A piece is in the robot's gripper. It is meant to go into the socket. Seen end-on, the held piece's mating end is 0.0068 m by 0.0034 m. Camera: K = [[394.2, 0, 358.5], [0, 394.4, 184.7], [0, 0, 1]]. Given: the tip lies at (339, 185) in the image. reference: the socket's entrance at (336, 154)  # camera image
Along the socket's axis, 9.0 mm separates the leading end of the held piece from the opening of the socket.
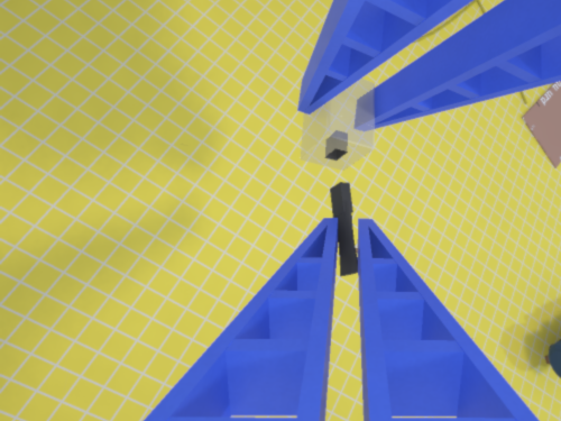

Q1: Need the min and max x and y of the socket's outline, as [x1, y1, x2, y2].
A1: [325, 148, 347, 160]
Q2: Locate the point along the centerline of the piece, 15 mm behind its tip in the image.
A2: (344, 232)
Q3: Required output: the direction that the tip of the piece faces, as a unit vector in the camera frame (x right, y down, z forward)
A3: [-0.12, -0.95, 0.29]
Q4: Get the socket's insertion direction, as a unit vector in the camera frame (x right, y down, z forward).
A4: [0.02, -0.93, 0.36]
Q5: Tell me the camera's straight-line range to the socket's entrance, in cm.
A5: 12.5 cm
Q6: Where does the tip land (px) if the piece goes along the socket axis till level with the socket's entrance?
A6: (340, 159)
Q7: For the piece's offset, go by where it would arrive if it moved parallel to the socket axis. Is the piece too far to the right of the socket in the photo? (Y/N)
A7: Y
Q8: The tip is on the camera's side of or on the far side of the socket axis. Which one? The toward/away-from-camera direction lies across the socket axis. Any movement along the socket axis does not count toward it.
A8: far side
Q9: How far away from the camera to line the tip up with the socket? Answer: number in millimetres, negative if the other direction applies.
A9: -3
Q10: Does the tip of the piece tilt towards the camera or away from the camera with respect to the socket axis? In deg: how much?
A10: 4° towards
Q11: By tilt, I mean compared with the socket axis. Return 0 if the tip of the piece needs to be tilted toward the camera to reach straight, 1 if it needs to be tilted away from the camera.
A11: 1
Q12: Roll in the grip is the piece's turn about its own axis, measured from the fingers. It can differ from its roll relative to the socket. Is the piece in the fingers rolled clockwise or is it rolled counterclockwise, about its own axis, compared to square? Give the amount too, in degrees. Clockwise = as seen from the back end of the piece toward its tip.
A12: 31° clockwise
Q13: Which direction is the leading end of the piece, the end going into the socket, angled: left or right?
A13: left
